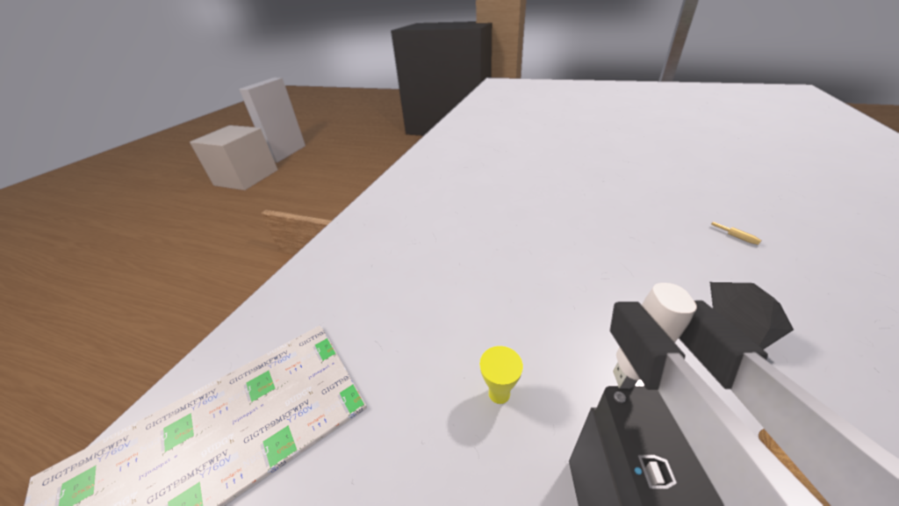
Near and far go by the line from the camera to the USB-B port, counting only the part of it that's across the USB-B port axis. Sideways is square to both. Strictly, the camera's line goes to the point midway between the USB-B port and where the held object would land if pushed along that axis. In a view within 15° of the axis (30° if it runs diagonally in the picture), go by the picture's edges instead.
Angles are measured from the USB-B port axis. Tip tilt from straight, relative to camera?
3° toward the camera.
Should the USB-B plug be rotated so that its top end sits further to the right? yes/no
no
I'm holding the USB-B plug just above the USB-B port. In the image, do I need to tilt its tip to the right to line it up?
Yes
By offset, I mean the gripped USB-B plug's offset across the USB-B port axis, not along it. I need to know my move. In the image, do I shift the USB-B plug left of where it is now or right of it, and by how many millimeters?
Right of it, 24.3 mm
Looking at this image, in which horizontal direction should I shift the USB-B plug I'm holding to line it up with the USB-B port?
To the right.
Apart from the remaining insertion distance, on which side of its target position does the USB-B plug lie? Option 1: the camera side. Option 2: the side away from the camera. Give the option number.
2
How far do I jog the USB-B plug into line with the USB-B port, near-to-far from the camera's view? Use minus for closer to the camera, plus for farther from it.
-24.6 mm
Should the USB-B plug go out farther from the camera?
No
